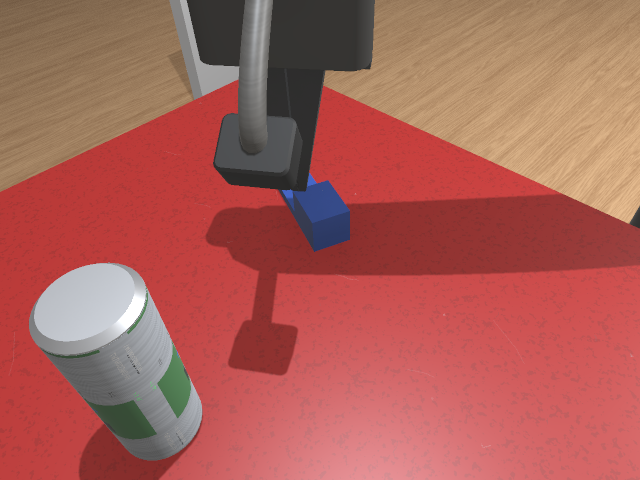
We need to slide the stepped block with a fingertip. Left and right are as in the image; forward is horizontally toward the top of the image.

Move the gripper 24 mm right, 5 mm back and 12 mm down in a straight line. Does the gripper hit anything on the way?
Yes.
